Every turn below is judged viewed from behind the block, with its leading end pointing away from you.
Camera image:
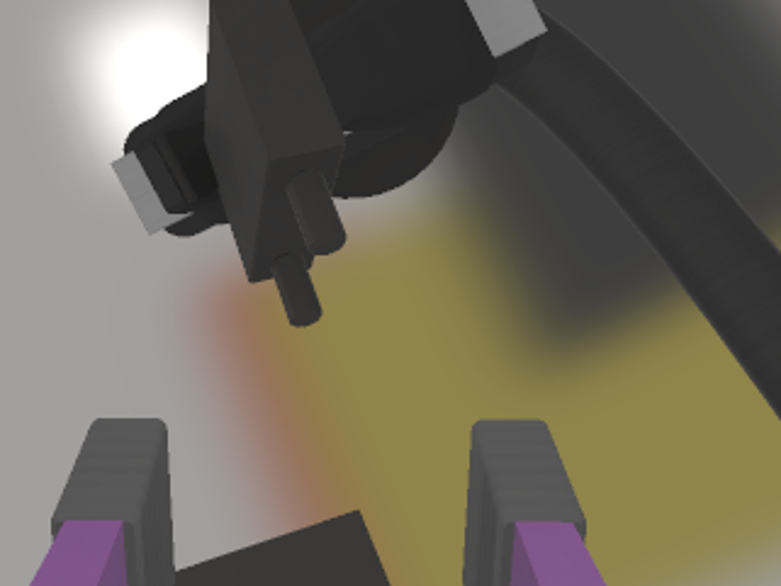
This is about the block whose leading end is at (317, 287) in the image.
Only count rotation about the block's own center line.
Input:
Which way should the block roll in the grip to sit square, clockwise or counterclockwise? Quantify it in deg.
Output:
Clockwise, 30 degrees
